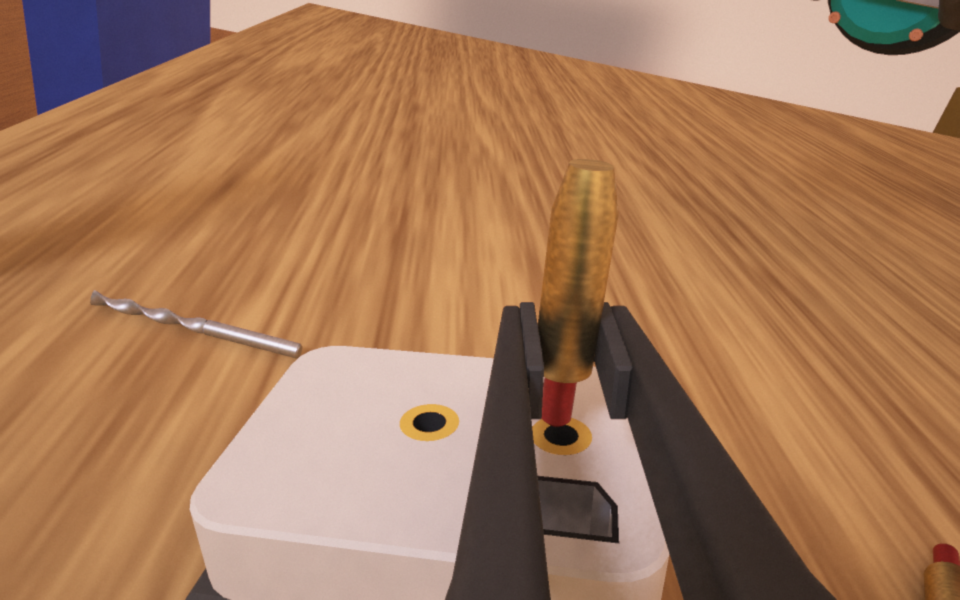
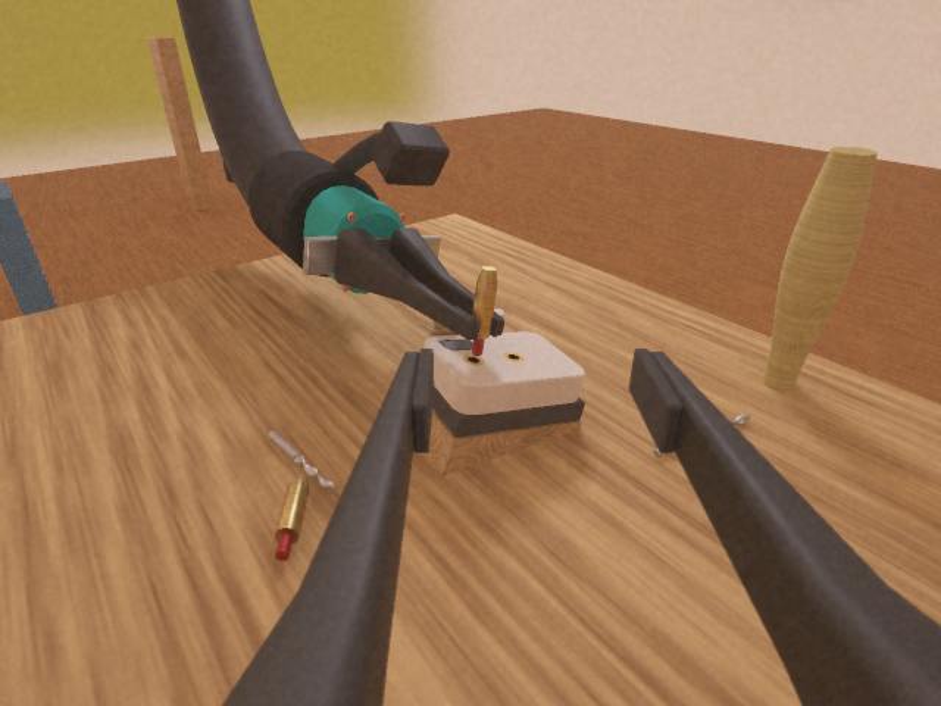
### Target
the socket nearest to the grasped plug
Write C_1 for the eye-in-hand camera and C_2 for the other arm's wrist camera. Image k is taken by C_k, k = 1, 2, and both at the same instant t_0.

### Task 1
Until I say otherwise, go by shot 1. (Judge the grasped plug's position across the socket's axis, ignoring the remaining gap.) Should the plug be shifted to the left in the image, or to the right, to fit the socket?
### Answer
It should be shifted to the right.
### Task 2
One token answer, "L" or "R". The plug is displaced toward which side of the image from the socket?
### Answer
L
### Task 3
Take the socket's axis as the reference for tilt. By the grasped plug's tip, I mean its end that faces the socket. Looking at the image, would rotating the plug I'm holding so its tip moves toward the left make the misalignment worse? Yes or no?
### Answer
Yes
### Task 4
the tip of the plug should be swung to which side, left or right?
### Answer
right
